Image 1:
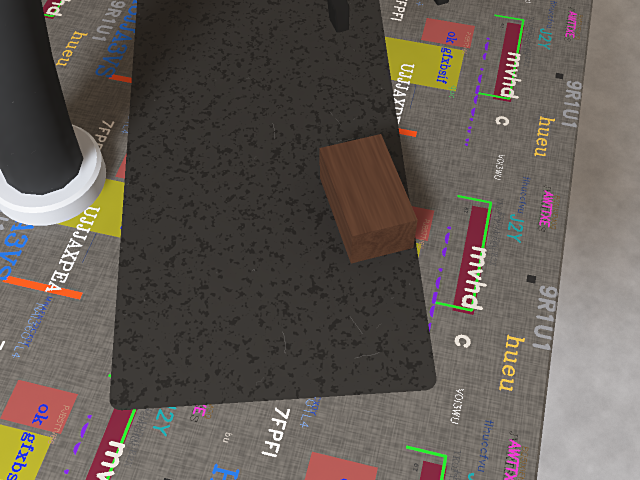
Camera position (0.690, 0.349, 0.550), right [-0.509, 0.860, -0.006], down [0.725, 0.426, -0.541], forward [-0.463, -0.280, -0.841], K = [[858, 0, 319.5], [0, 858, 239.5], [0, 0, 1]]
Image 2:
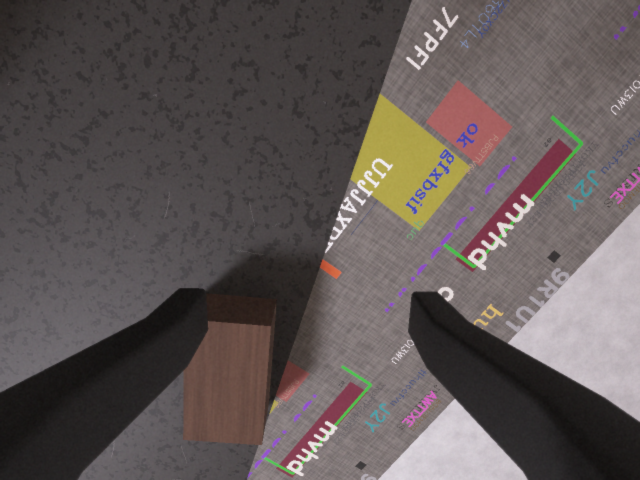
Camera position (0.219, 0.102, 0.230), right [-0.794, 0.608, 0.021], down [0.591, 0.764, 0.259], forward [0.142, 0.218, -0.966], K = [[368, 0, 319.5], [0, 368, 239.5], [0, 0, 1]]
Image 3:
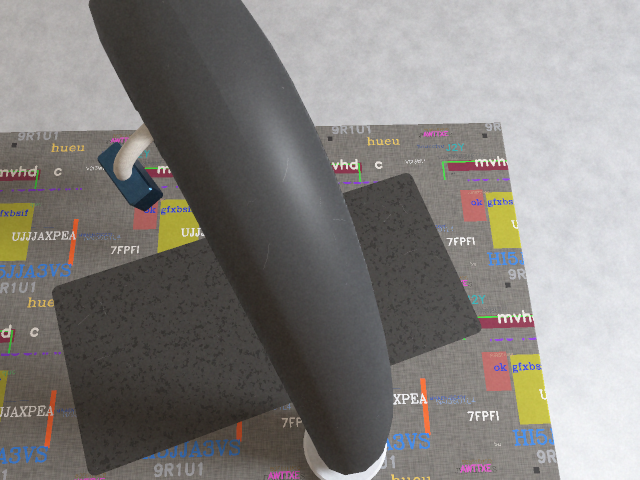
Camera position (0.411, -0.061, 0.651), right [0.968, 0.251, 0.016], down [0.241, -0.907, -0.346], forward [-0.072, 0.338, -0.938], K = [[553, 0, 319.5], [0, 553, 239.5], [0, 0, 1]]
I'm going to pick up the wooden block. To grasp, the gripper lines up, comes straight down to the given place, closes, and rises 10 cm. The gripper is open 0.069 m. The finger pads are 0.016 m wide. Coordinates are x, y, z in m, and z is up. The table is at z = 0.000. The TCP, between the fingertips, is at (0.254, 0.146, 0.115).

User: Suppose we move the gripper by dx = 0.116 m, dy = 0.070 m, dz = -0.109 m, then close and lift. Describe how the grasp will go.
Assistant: It's held firmly, and lifts cleanly.

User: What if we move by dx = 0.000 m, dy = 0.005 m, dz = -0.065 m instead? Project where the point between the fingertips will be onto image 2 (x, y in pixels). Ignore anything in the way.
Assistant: (316, 263)

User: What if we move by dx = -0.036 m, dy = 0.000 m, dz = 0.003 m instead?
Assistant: (398, 251)

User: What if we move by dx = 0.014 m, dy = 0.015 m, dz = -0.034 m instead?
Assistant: (306, 320)

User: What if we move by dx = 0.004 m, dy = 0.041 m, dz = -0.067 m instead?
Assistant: (349, 314)

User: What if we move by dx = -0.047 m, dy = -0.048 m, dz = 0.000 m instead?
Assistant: (334, 105)

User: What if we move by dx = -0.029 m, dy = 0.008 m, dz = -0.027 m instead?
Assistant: (378, 255)

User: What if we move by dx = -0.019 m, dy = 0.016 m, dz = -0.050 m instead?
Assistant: (361, 266)

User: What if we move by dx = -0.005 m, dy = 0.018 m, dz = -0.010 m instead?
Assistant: (348, 327)
